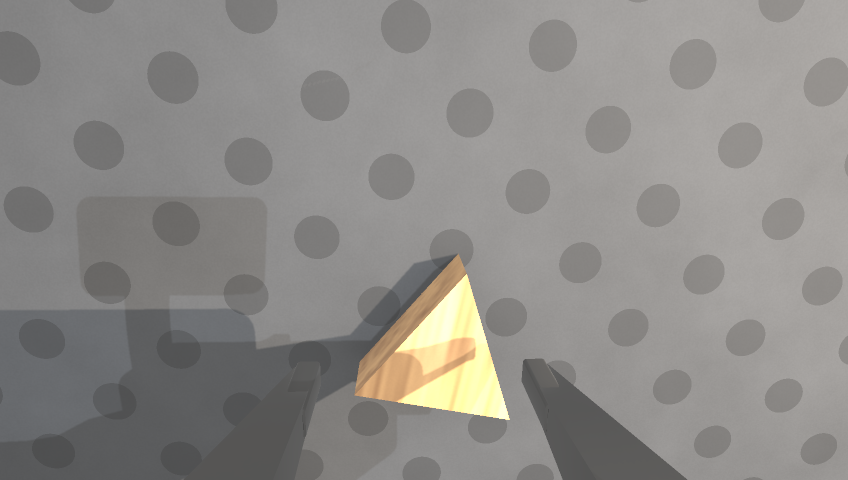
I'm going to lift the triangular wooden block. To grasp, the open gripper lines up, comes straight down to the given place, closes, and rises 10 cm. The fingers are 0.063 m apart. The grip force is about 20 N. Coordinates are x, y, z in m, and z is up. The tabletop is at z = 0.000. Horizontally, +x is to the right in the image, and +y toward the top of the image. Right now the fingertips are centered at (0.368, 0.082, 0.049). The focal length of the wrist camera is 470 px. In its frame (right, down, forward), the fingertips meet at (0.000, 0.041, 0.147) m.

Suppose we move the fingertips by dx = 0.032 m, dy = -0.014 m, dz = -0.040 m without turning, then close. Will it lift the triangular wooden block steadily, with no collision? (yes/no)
no

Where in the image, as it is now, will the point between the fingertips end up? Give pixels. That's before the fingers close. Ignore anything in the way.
(497, 348)

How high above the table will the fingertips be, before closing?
0.009 m
